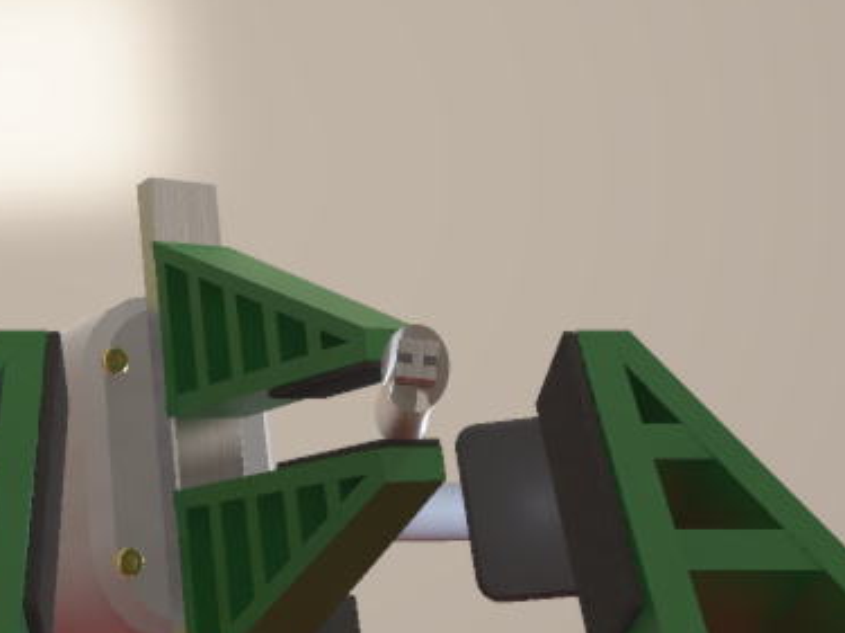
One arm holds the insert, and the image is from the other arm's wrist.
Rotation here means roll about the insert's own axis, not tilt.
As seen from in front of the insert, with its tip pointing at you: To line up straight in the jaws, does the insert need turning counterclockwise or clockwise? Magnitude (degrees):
Counterclockwise, 13°
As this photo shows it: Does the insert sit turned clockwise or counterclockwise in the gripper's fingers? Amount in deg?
Clockwise, 13°
